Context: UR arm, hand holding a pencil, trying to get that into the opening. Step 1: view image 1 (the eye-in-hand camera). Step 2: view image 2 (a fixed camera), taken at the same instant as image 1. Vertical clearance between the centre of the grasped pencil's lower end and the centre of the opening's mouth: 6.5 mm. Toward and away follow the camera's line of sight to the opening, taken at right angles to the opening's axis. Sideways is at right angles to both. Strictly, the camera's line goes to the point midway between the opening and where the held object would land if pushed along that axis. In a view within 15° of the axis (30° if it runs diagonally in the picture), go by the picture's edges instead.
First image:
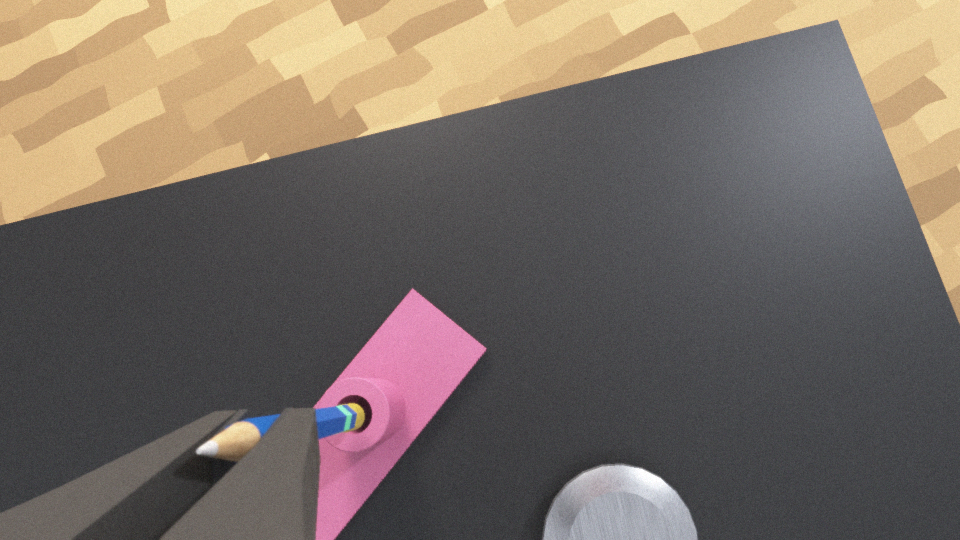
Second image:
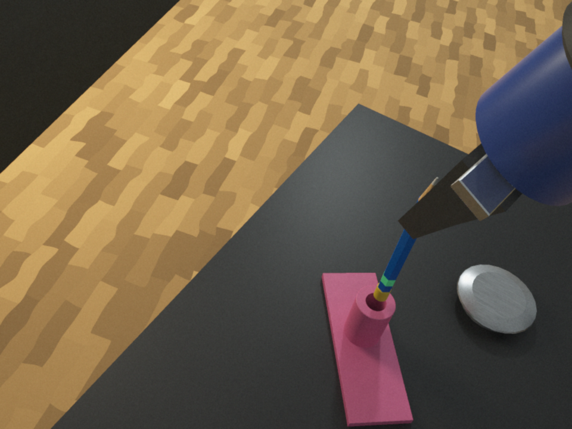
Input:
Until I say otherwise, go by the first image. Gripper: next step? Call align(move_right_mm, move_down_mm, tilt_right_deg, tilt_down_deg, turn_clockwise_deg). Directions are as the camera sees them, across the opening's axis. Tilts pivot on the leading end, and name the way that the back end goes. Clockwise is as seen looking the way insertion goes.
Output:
align(-1.3, -0.5, 0, 0, 0)
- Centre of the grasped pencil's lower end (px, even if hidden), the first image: [352, 416]
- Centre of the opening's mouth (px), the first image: [353, 414]
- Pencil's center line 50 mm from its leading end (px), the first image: [309, 426]
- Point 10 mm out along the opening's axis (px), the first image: [346, 415]
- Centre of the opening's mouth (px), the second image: [376, 301]
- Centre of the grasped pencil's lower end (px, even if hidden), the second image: [380, 296]
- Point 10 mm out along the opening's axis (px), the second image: [379, 294]
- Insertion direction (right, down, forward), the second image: [-0.13, 0.66, 0.74]
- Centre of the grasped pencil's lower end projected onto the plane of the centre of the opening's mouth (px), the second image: [377, 301]
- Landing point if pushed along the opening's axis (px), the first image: [356, 415]
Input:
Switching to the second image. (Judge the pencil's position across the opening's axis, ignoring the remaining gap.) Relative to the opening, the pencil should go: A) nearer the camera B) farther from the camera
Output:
A
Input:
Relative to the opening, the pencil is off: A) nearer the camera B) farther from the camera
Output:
B
